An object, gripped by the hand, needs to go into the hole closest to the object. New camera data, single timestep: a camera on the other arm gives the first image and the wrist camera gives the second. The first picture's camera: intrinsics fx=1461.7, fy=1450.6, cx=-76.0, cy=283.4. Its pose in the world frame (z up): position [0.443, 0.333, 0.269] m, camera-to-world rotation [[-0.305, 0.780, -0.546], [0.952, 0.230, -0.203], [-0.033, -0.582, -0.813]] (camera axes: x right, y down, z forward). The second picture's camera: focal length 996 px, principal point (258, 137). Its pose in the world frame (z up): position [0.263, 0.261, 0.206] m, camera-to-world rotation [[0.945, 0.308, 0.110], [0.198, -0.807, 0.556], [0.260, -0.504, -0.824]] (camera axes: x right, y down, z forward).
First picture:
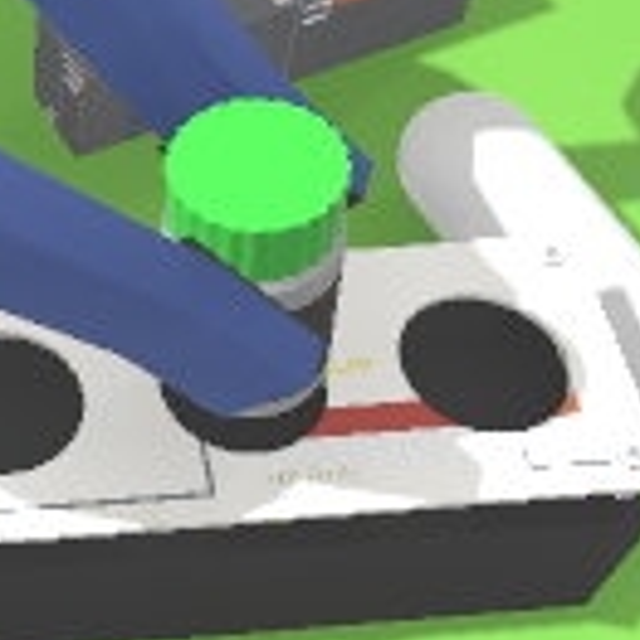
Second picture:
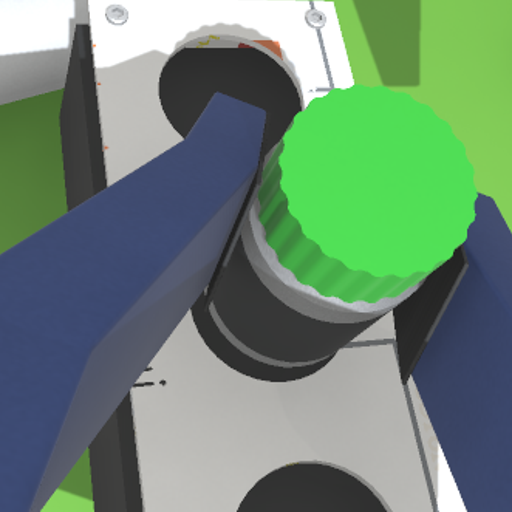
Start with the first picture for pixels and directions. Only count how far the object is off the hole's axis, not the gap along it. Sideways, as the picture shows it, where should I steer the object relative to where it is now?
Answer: Further right

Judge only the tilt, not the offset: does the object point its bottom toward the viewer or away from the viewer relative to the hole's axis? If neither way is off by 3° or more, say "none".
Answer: none
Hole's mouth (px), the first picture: (242, 380)
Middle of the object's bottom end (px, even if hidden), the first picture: (244, 355)
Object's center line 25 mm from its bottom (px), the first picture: (250, 269)
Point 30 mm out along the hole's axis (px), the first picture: (269, 285)
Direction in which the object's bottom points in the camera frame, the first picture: [0.13, 0.61, 0.78]
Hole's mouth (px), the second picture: (270, 299)
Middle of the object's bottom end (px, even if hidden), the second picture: (282, 287)
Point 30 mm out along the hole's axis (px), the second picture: (322, 229)
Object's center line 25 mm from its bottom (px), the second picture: (323, 241)
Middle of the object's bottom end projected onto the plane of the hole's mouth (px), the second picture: (269, 304)
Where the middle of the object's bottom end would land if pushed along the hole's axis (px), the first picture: (237, 379)

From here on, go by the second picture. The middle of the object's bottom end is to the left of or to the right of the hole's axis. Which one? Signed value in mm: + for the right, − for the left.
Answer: -0.2

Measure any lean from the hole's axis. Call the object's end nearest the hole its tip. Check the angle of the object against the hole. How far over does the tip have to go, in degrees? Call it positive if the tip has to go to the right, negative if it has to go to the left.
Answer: -2°

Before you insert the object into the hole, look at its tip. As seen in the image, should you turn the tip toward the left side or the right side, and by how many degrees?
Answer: The left side, 2 degrees
